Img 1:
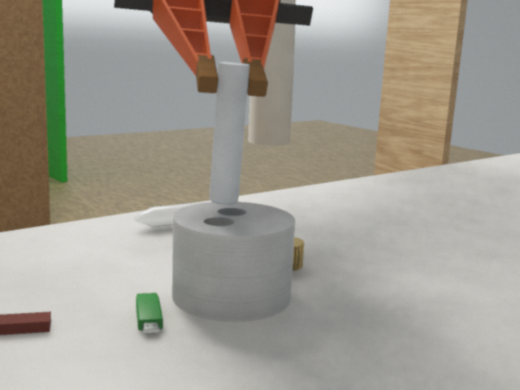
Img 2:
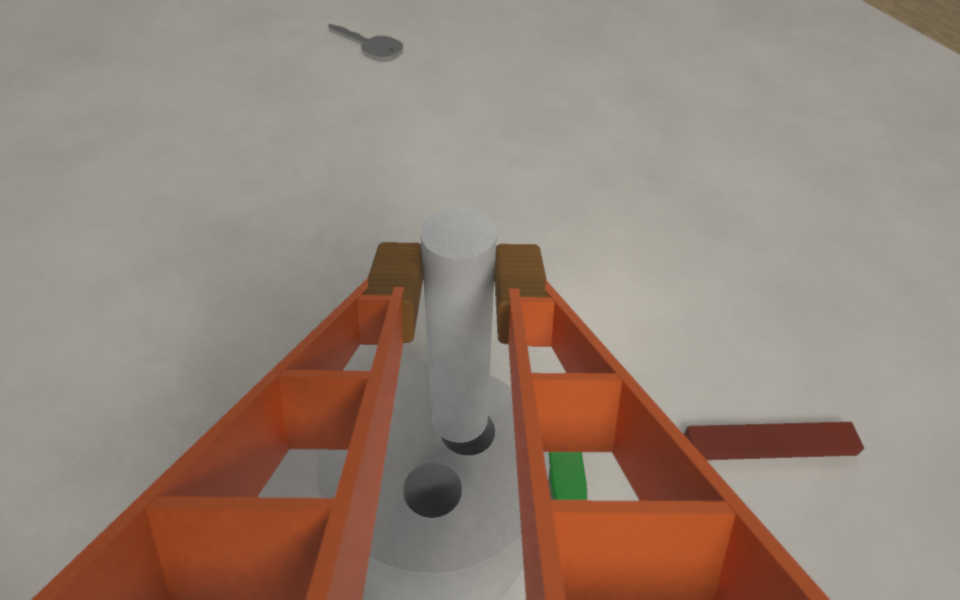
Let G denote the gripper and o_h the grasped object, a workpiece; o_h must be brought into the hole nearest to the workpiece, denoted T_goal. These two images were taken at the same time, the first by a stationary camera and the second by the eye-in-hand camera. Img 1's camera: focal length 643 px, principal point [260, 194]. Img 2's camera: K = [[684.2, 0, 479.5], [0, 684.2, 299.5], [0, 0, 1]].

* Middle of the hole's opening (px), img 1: [218, 221]
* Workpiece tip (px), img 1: [223, 201]
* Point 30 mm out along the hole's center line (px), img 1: [220, 167]
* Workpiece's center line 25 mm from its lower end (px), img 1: [227, 156]
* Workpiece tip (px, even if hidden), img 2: [460, 419]
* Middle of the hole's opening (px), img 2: [467, 430]
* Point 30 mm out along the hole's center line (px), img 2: [472, 374]
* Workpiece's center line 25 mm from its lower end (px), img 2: [459, 369]
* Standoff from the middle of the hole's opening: 10.9 mm
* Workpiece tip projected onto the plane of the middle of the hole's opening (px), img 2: [458, 438]
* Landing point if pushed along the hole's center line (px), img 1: [223, 220]

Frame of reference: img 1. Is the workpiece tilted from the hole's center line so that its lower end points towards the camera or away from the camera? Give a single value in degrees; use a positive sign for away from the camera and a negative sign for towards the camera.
0

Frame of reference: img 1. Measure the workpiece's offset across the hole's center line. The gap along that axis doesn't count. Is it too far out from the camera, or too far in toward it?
Too far out from the camera, 3.2 mm.

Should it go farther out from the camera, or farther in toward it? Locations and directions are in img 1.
Farther in toward the camera, 3.2 mm.

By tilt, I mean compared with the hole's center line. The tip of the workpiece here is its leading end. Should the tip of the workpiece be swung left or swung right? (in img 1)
It should be swung right.

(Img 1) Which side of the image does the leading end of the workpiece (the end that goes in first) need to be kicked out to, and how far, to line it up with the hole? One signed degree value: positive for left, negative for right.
-2°

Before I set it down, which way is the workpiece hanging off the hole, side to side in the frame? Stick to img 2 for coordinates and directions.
Left

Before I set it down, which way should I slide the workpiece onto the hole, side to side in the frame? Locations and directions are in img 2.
Right
